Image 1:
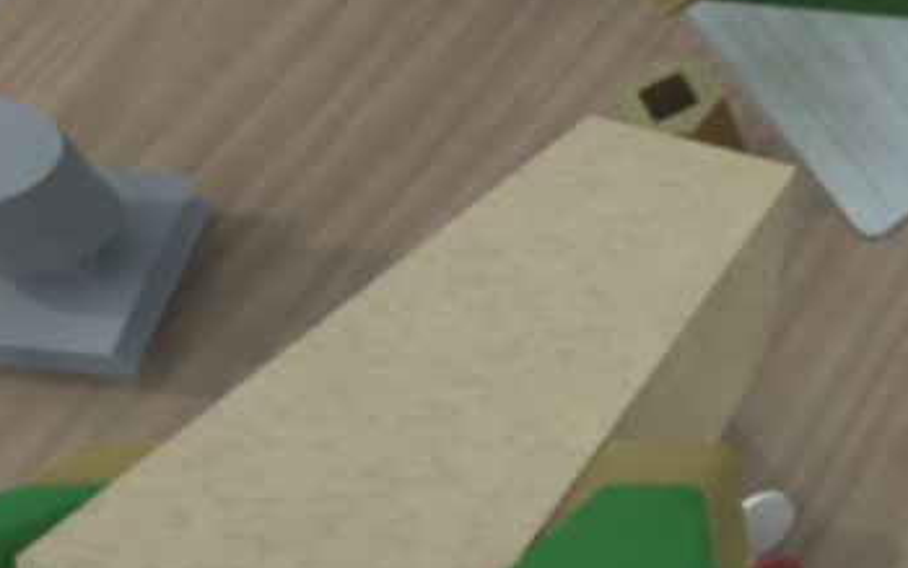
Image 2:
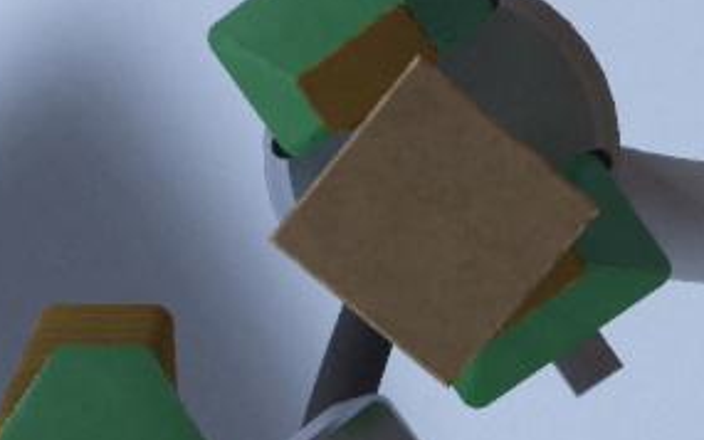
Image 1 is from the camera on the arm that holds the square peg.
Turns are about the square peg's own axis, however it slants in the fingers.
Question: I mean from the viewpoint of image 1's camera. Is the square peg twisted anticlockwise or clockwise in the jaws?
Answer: clockwise
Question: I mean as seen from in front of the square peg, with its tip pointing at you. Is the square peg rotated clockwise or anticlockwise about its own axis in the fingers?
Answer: anticlockwise
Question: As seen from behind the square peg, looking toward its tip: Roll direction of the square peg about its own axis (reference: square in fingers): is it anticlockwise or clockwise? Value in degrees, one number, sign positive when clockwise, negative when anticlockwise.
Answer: +15
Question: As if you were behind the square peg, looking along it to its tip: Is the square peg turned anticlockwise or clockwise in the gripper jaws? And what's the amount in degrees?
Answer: clockwise, 15°
